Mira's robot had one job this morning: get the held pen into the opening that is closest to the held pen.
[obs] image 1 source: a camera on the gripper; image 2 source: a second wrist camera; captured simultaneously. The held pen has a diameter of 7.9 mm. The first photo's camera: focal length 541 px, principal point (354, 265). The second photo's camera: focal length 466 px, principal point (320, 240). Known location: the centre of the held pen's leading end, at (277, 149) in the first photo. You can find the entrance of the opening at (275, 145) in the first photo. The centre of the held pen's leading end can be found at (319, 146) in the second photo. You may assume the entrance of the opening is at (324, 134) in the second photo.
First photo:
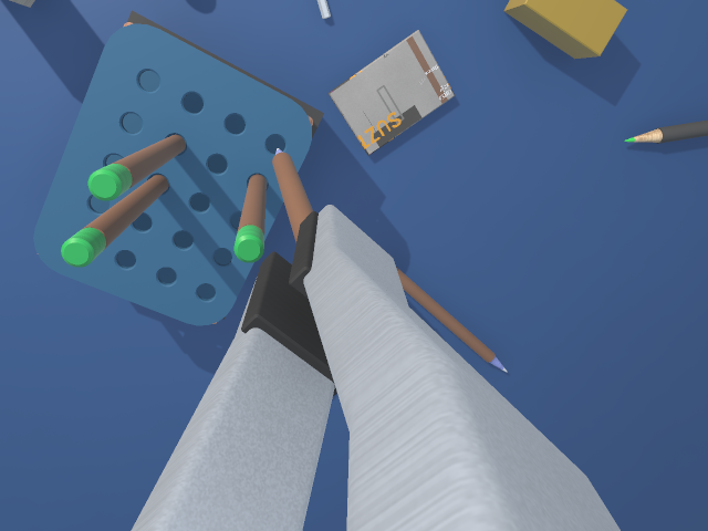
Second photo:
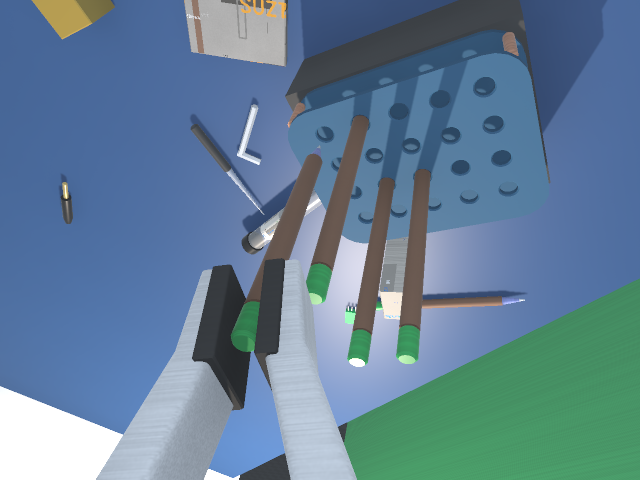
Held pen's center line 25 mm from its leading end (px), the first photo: (284, 168)
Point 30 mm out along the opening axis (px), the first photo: (276, 152)
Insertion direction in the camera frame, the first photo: [-0.15, -0.31, 0.94]
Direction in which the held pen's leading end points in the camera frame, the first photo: [-0.22, -0.47, 0.85]
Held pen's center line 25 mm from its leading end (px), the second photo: (310, 169)
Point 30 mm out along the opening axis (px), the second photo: (311, 170)
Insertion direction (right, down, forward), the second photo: [0.20, -0.70, 0.68]
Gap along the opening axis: 11.9 mm
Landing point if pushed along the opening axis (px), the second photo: (324, 132)
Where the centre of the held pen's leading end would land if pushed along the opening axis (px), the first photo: (277, 146)
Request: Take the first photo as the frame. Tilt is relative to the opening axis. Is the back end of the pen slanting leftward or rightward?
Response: It slants rightward.
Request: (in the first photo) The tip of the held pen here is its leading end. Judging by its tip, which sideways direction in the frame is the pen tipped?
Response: Left
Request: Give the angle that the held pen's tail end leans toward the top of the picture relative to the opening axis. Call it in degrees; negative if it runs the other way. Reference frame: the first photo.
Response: -11
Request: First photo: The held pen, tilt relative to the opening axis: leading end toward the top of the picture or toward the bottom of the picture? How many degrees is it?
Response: 11° up
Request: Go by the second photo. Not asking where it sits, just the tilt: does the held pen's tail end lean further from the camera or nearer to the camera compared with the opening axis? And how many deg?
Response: 12° nearer
